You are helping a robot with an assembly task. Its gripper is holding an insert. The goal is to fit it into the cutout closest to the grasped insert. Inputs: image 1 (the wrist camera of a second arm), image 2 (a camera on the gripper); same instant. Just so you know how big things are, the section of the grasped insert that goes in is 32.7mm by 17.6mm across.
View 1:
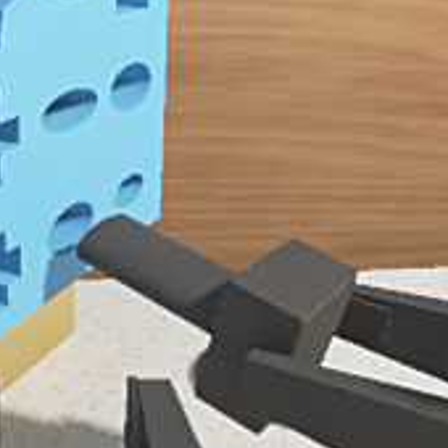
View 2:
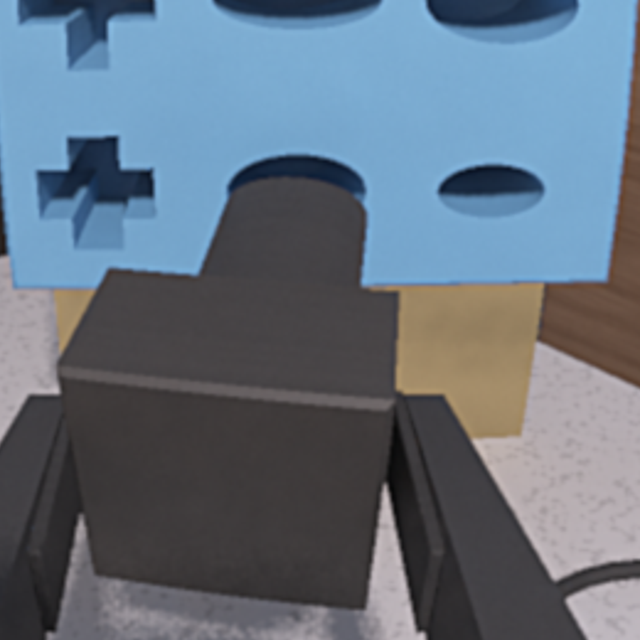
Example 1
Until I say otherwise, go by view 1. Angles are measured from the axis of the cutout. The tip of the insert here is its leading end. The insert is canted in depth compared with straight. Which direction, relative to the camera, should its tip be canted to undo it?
Toward the camera

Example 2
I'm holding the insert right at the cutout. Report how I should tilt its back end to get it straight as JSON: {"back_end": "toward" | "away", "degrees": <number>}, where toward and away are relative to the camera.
{"back_end": "away", "degrees": 5}

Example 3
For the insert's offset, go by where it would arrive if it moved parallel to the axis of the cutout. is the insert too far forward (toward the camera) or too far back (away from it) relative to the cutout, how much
too far forward, 0.9 mm

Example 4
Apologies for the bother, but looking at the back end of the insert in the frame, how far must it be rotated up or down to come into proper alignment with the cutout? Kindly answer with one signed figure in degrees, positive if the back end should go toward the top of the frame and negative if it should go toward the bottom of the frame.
+13°

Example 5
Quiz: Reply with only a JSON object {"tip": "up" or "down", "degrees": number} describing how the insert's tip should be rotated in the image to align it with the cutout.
{"tip": "down", "degrees": 13}
